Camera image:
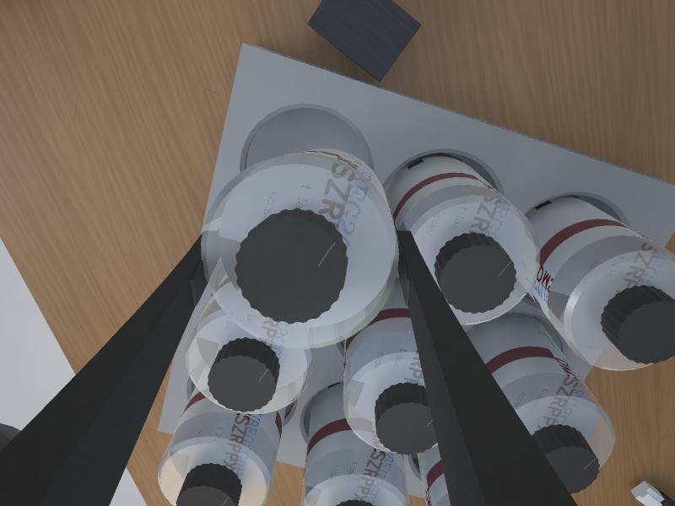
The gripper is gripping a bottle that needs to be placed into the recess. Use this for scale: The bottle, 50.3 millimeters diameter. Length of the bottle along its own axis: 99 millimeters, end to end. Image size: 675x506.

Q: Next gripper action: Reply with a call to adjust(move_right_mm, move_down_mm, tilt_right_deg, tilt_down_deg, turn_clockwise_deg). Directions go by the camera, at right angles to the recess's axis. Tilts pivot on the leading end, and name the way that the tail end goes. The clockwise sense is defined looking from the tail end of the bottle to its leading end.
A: adjust(-10.3, -10.0, 2, 8, 0)

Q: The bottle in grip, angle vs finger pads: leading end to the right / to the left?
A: Right

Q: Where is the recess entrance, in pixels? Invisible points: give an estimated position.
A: [306, 173]

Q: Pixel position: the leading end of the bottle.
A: [327, 208]

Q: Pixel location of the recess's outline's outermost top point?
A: [305, 108]

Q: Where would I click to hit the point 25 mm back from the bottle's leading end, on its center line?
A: [321, 218]

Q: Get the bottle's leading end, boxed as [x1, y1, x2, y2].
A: [273, 153, 382, 261]

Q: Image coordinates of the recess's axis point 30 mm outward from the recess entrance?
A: [300, 189]

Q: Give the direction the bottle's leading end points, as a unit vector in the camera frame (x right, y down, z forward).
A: [0.06, -0.23, 0.97]

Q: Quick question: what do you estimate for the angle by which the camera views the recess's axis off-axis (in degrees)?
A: 13°

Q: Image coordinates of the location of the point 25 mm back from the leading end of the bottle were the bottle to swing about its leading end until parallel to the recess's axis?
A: [324, 227]

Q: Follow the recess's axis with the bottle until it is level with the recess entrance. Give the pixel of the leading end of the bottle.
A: [329, 194]
